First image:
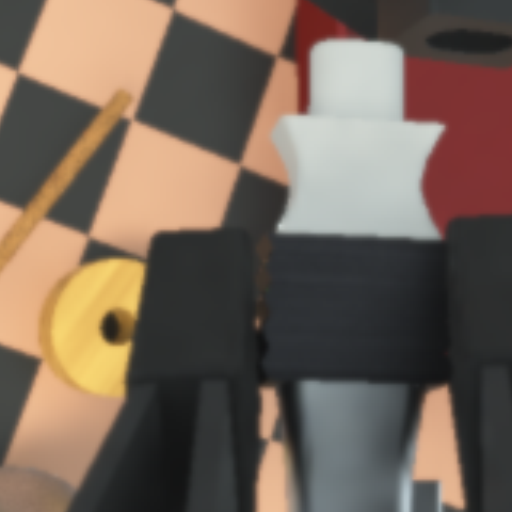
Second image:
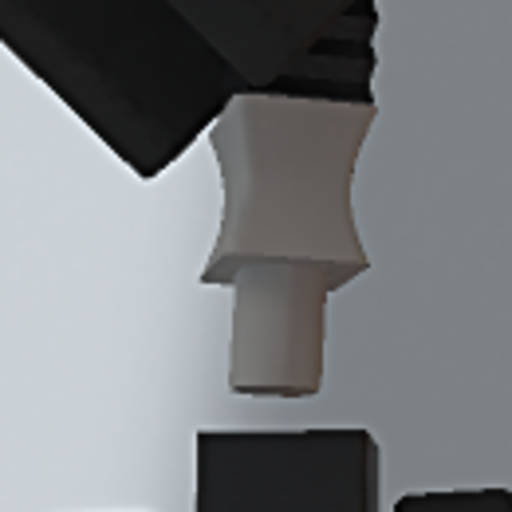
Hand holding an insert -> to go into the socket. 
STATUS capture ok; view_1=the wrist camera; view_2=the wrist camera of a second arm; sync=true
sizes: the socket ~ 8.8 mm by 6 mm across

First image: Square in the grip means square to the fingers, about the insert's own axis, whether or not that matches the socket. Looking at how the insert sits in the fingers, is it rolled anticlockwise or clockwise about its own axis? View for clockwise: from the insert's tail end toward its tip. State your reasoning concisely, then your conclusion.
Across its tip, its midline runs from (314, 46) to (400, 52)
Square in the fingers, that would run from (313, 48) to (401, 49)
So it's rolled about 10° clockwise
So: Clockwise
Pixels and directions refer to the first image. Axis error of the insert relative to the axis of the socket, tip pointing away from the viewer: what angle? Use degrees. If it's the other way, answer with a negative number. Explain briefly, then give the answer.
Tip at (357, 49)
30 mm back along its center line: (350, 387)
If it were straight, that would be at (367, 385)
The difference has a component of 2.3 px away from the viewer
At about 1.72 px/mm, that's 2.3 / 1.72 = 1.3 mm
Its tail end leans asin(1.3 / 30) = 2° that way, so its tip points toward the viewer
So: -2
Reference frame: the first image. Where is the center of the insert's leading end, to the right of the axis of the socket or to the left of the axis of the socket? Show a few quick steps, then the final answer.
Tip at (357, 49), socket at (471, 42)
Gap along the axis ≈ 2.1 mm
Pushed straight in, it lands at (356, 27)
Its miss has a component of 113.6 px to the left
Scale that way ≈ 10.8 px/mm
Offset = 113.6 / 10.8 = 10.5 mm
So: Left
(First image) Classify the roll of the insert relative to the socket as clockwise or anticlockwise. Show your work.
Across its tip, its midline runs from (314, 46) to (400, 52)
Matched to the socket, that would run from (317, 43) to (396, 55)
So it's rolled about 15° anticlockwise
So: Anticlockwise
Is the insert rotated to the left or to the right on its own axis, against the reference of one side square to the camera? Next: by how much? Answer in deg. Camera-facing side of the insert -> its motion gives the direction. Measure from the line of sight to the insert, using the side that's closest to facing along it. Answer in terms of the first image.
Right, 10 degrees
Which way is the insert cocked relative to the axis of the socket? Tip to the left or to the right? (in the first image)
Right
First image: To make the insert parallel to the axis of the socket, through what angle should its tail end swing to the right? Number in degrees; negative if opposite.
+3
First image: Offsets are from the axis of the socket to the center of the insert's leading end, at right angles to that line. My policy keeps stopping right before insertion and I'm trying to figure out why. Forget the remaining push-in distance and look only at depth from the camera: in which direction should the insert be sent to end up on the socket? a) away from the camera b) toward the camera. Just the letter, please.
a
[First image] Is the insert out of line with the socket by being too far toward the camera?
Yes
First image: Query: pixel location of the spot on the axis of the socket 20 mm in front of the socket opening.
(482, 252)
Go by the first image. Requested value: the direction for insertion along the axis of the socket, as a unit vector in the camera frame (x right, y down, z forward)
[-0.03, -0.93, 0.36]
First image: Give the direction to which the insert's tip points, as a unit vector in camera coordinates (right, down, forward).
[0.01, -0.95, 0.31]
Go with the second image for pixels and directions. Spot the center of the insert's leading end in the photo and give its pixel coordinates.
(274, 391)
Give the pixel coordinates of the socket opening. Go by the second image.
(291, 440)
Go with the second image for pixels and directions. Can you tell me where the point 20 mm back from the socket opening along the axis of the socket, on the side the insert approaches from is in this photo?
(290, 163)
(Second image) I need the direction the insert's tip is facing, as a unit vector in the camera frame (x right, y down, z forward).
[-0.05, 0.98, -0.16]
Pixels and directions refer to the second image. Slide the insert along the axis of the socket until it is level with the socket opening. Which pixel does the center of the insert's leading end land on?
(274, 423)
